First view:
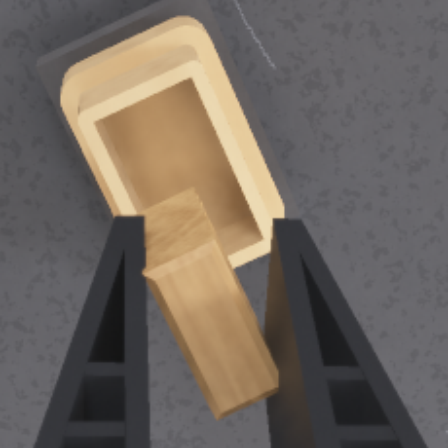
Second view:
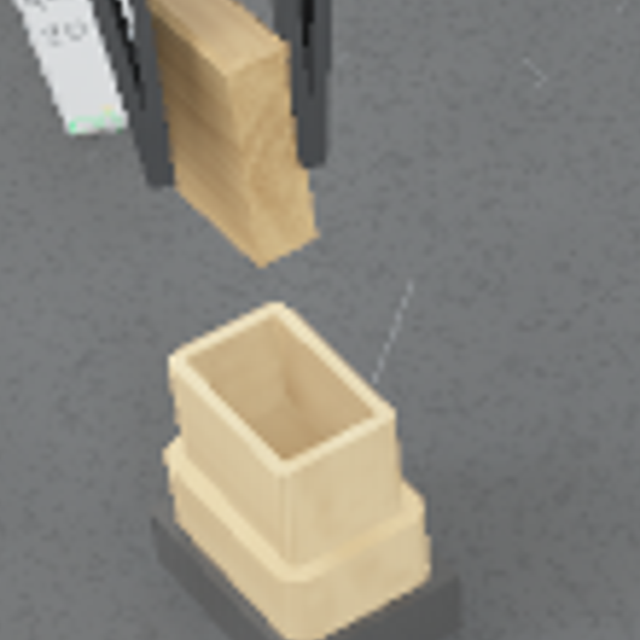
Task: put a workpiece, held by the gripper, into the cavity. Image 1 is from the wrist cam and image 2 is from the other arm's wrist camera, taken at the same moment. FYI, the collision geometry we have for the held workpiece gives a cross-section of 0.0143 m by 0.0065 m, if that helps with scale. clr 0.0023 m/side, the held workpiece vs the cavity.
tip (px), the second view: x=248, y=220
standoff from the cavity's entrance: 17.3 mm
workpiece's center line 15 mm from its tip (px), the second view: x=225, y=89
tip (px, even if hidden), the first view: x=194, y=265
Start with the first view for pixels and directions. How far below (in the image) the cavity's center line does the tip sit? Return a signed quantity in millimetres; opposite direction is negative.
4.4
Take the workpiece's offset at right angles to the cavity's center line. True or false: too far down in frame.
True
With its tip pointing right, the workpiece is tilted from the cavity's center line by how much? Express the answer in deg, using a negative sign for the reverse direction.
-1.3
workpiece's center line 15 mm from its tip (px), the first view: x=208, y=308
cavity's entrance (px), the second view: x=279, y=386
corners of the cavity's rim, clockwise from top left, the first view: x=93, y=122, x=191, y=76, x=264, y=239, x=169, y=282
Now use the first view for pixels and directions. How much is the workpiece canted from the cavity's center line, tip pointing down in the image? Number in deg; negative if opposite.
0.8
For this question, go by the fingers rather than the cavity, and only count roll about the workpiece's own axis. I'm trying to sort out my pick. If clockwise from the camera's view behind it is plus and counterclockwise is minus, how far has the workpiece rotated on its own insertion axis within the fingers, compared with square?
-27.1°
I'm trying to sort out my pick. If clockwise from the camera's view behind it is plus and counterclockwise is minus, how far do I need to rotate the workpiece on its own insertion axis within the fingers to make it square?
27.1°
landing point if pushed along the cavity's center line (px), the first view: x=185, y=223
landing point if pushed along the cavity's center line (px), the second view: x=268, y=358
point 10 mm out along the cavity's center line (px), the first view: x=185, y=203
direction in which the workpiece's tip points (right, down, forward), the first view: [-0.10, -0.35, 0.93]
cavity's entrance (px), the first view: x=180, y=182
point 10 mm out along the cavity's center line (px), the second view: x=268, y=308
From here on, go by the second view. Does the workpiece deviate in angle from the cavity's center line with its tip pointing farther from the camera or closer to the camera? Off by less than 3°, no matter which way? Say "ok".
ok
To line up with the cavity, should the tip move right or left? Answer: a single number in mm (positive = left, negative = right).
-0.7
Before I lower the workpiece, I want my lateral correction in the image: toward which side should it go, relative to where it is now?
The right.
